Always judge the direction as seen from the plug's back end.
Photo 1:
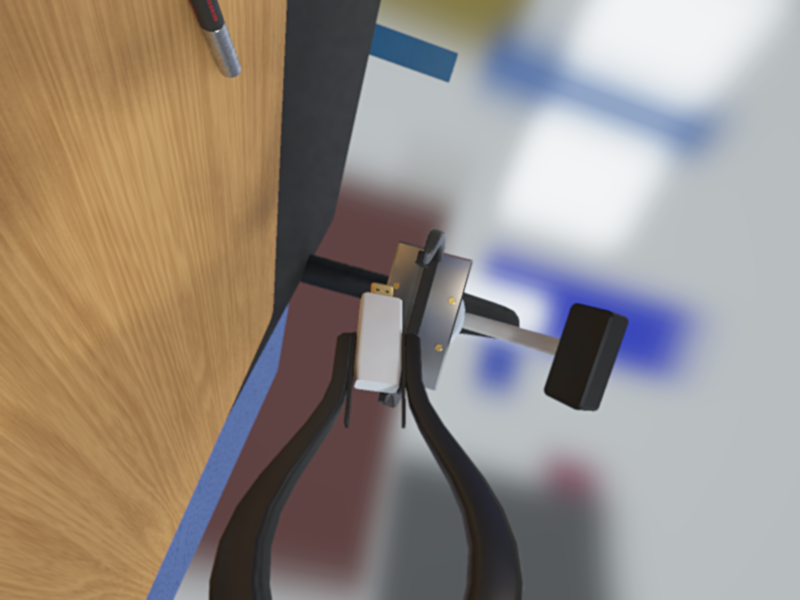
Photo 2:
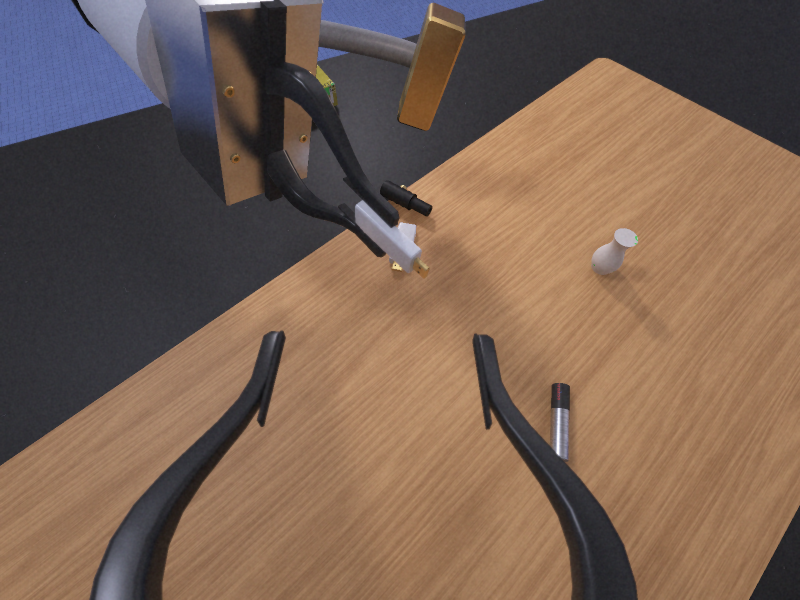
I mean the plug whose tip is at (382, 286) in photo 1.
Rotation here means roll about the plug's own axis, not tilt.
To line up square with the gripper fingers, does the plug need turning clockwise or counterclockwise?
counterclockwise

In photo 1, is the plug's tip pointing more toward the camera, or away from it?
away
